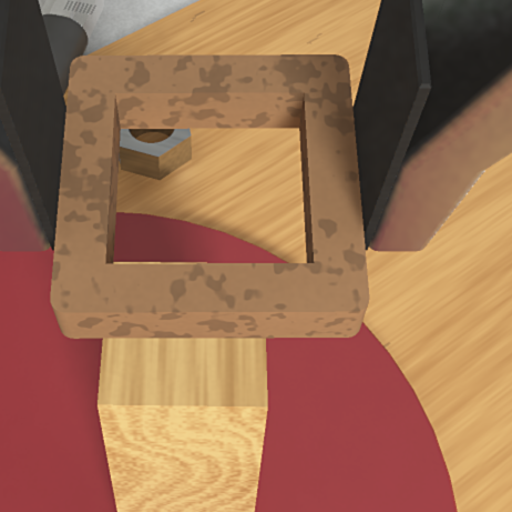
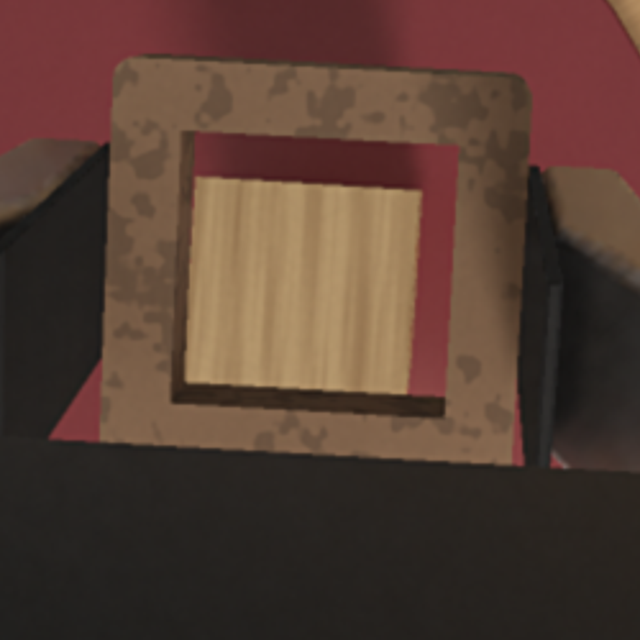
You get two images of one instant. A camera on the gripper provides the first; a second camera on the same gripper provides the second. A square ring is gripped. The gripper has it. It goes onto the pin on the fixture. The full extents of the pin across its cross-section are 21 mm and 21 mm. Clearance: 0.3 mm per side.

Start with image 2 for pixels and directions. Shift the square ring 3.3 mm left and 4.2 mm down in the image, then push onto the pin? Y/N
No. Swing the square ring's tail end 7° up in the image, pivoting on its leading end. Then make that move, and guide it straight on.

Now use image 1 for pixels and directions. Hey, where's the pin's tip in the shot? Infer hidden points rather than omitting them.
(184, 330)

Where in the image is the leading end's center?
(210, 206)

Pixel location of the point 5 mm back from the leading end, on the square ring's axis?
(209, 184)

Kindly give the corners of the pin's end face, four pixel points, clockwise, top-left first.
(109, 261), (263, 263), (267, 406), (97, 404)

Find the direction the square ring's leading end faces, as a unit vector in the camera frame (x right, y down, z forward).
[0.01, 0.50, 0.87]

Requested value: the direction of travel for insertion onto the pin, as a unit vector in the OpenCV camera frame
[-0.01, 0.60, 0.80]

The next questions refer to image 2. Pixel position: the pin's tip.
(299, 295)

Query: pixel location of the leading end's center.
(321, 260)

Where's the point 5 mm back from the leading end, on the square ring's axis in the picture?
(316, 270)

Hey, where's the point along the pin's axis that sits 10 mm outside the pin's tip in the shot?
(291, 302)

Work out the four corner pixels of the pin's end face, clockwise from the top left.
(196, 176), (418, 191), (404, 415), (180, 401)

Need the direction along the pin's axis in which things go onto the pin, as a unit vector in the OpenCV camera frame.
[0.00, 0.04, 1.00]

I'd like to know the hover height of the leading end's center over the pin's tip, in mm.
21.2 mm

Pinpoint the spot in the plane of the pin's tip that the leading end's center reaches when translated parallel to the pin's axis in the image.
(335, 251)

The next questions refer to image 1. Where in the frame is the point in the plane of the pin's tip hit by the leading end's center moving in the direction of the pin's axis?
(208, 301)

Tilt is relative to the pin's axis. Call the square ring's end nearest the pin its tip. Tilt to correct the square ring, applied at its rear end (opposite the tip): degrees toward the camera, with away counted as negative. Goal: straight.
-7°

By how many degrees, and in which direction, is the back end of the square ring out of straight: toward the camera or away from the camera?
7°, toward the camera
